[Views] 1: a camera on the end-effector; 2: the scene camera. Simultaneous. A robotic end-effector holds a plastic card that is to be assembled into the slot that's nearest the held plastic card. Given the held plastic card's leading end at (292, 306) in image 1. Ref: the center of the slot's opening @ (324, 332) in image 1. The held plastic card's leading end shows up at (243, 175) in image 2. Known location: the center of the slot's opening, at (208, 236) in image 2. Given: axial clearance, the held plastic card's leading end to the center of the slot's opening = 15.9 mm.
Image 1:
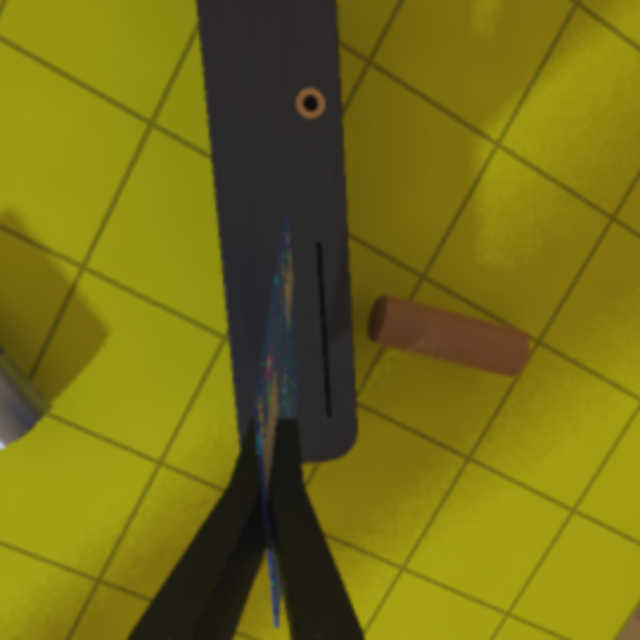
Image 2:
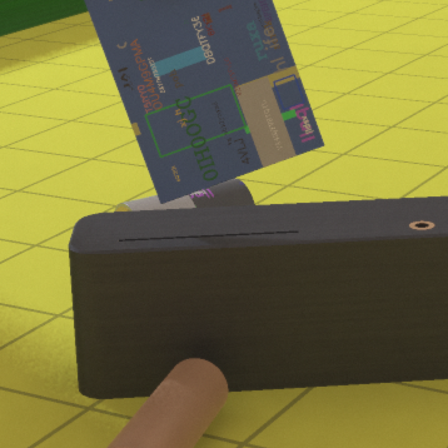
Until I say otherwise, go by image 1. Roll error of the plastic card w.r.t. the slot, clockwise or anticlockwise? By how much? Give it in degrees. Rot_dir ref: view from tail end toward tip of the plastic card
1 deg clockwise
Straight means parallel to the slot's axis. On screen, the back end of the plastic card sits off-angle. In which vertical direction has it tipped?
Down
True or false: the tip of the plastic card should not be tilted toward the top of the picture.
True
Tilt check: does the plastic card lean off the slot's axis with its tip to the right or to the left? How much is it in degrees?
7 deg right
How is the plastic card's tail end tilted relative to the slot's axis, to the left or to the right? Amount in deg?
7 deg left
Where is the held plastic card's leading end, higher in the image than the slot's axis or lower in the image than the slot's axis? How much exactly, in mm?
11 mm higher
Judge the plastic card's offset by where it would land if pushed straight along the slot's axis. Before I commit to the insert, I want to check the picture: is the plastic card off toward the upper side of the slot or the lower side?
It's off toward the upper side in the picture.
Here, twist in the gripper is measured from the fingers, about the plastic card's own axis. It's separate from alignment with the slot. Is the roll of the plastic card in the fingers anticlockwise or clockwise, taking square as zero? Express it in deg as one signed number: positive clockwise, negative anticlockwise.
0
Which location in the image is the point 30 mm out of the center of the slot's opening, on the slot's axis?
(337, 354)
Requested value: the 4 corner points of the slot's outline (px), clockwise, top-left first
(316, 244), (321, 243), (331, 414), (326, 415)
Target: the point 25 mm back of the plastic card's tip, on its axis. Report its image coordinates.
(287, 353)
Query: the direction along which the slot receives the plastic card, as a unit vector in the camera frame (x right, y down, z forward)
[-0.16, -0.26, 0.95]
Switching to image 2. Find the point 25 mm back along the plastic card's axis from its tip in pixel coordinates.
(215, 99)
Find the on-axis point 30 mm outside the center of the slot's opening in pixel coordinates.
(204, 141)
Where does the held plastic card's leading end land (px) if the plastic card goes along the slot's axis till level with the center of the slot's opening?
(245, 223)
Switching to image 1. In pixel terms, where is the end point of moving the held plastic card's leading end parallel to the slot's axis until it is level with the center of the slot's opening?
(288, 298)
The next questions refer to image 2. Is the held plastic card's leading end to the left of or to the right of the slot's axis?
Right
